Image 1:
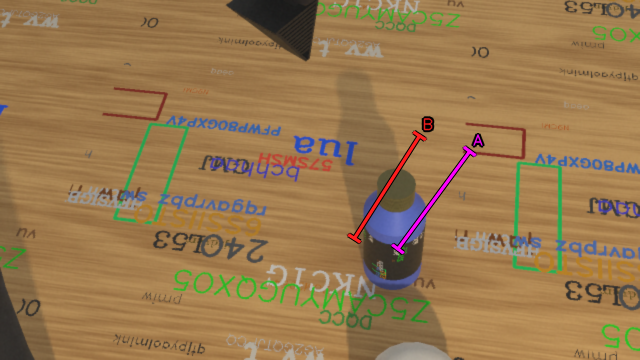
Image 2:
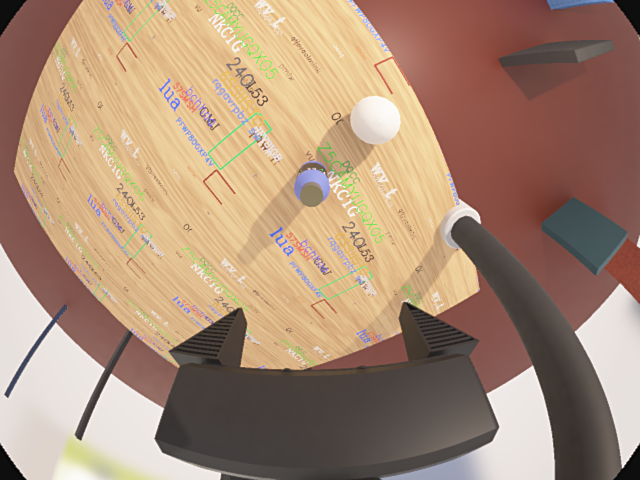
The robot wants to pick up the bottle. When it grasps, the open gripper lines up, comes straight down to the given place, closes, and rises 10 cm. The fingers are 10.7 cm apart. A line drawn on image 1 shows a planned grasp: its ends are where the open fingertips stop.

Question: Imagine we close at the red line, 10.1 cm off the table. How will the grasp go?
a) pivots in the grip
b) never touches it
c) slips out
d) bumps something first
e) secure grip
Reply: e
